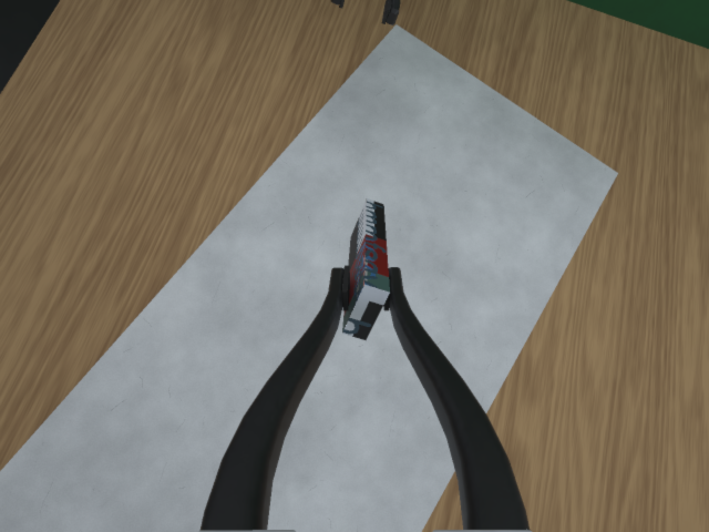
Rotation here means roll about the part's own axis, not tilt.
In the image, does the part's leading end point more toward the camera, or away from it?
Away

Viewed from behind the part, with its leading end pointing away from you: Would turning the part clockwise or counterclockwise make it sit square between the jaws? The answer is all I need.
Counterclockwise

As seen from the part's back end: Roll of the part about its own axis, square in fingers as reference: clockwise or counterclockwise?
Clockwise

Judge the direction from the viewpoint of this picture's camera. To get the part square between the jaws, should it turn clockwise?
No
